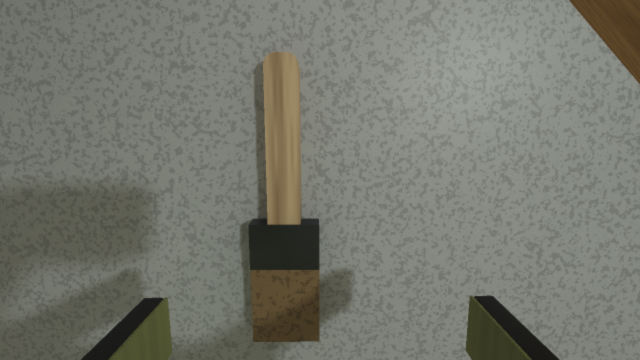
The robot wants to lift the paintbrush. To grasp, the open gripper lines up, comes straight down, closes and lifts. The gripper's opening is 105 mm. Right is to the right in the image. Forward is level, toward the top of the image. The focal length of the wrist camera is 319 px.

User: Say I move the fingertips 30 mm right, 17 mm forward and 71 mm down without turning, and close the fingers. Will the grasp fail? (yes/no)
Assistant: yes

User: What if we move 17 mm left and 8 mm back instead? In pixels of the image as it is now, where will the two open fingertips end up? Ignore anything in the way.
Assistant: (124, 346) and (418, 344)

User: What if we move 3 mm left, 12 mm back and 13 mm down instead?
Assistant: (180, 331) and (442, 330)

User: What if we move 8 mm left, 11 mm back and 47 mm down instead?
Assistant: (199, 289) and (407, 287)

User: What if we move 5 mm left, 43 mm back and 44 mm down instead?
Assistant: (207, 348) and (412, 347)

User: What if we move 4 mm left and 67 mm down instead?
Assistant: (218, 252) and (405, 251)

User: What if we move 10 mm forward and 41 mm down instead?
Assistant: (208, 253) and (429, 252)

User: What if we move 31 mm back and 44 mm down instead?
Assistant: (214, 328) and (422, 326)
